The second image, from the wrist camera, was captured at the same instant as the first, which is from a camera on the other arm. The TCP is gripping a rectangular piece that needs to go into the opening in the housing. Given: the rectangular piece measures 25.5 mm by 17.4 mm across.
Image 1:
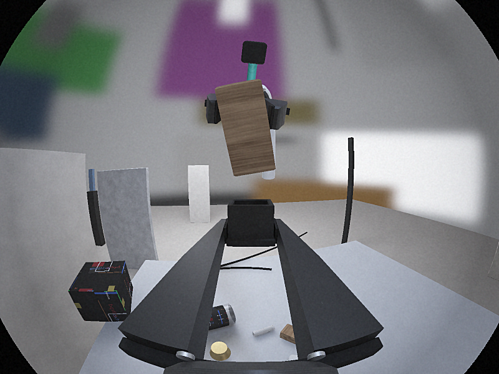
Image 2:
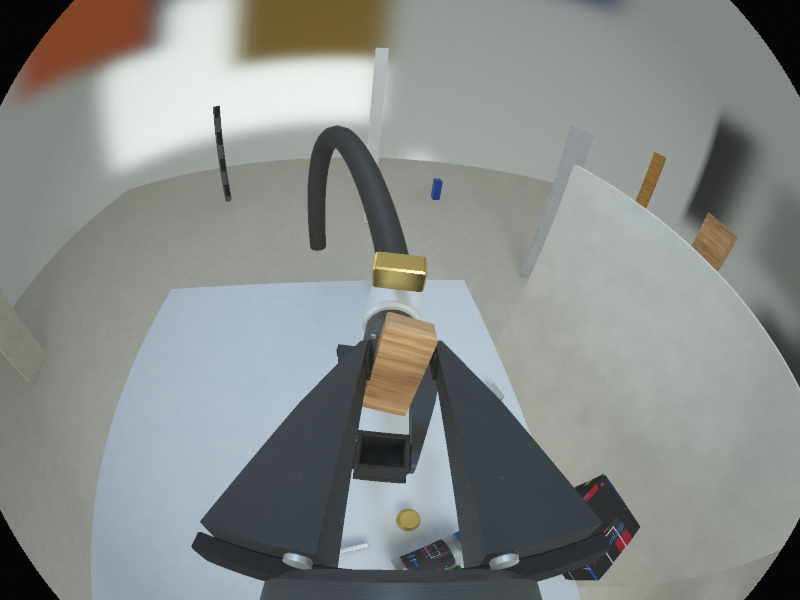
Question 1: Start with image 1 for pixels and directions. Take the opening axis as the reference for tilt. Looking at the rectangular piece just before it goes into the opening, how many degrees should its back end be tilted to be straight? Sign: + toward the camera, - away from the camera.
-18°
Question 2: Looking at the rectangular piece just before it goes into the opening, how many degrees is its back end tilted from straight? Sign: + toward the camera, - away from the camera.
+18°
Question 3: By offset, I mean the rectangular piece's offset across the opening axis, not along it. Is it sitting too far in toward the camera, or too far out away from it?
Too far in toward the camera
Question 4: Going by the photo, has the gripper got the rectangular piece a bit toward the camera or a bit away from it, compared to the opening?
A bit toward the camera, 21.4 mm.
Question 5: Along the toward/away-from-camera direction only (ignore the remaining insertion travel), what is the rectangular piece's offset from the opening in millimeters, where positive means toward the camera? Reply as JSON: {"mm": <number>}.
{"mm": 21.4}
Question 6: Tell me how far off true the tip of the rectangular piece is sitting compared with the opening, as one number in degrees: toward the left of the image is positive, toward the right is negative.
-10°
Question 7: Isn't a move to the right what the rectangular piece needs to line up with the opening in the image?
No
